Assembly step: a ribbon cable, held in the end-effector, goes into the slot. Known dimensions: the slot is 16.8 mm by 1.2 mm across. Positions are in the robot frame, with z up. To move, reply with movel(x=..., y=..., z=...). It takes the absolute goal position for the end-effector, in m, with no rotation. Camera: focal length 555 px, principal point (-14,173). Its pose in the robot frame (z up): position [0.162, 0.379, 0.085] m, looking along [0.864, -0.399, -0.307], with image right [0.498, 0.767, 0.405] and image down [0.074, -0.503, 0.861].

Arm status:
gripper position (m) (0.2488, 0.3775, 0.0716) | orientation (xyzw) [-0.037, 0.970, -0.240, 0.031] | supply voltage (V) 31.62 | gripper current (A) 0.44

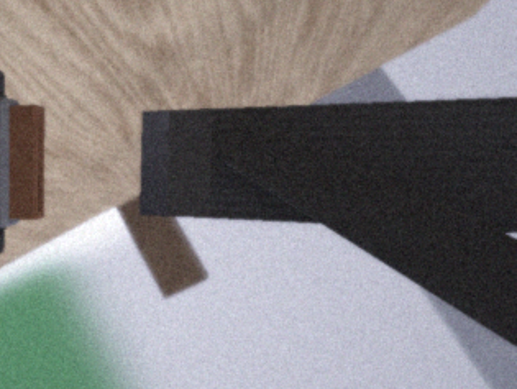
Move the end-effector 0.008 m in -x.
movel(x=0.2408, y=0.3775, z=0.0716)
